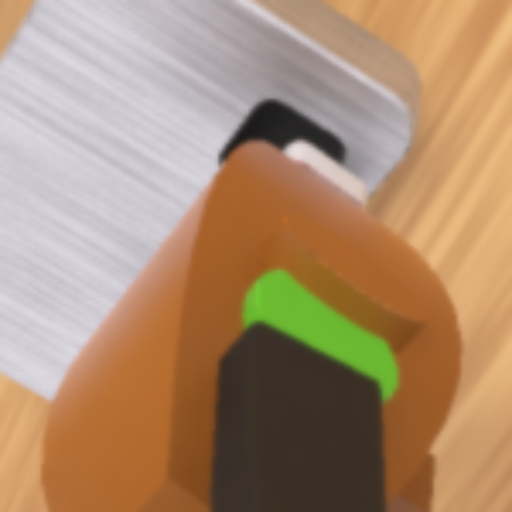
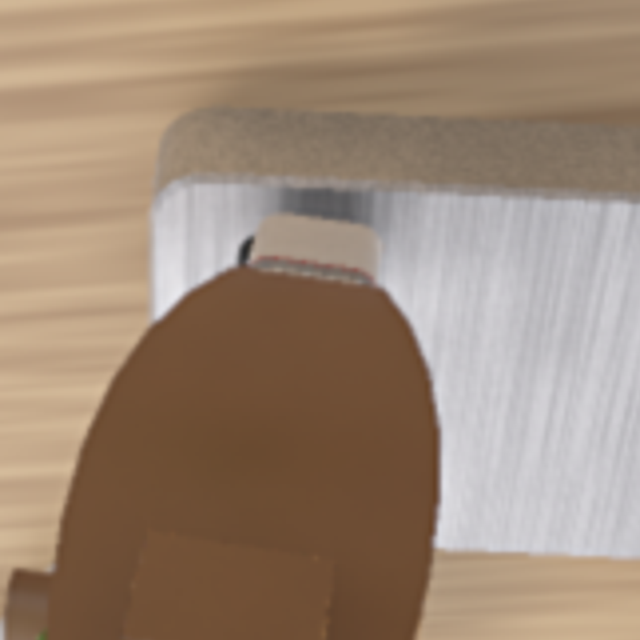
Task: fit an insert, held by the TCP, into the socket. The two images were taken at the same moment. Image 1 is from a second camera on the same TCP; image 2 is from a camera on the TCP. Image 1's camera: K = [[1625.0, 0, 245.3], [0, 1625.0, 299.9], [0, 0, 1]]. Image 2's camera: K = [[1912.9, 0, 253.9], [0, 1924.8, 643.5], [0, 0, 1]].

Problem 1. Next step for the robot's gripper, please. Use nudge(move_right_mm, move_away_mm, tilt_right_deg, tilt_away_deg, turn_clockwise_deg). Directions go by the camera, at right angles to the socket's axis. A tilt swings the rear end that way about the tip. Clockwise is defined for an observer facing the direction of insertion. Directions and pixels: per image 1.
nudge(-4.6, -3.0, 2, 8, -2)
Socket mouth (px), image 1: (281, 157)
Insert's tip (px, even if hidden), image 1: (308, 196)
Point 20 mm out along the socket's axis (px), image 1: (259, 239)
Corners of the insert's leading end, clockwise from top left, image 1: (297, 136), (372, 189), (318, 254), (245, 202)
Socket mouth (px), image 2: (303, 289)
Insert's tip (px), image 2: (317, 265)
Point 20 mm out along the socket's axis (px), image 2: (299, 419)
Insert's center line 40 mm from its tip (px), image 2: (255, 569)
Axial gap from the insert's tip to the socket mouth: 3.0 mm
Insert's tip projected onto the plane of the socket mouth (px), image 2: (317, 247)
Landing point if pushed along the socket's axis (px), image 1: (311, 184)
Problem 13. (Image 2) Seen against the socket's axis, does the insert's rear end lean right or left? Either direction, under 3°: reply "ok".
Left
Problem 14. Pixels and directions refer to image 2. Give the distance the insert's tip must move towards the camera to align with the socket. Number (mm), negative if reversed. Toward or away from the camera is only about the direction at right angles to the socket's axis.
-5.4
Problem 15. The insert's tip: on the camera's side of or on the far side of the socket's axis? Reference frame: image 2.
Camera's side
